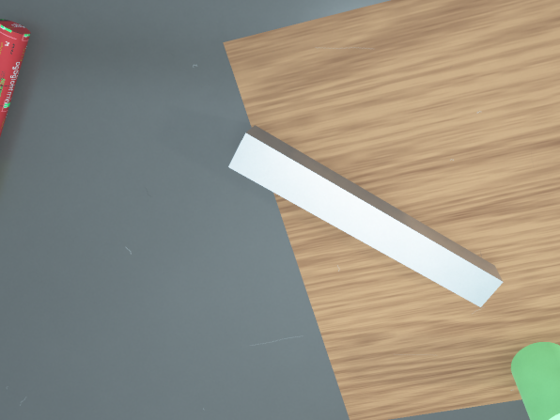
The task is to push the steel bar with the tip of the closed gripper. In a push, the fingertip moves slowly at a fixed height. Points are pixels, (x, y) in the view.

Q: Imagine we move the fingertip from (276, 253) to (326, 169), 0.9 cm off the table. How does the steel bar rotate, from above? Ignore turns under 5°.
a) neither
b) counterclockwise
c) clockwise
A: c

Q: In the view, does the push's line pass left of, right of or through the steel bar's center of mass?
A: Left of it

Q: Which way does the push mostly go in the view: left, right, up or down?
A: up
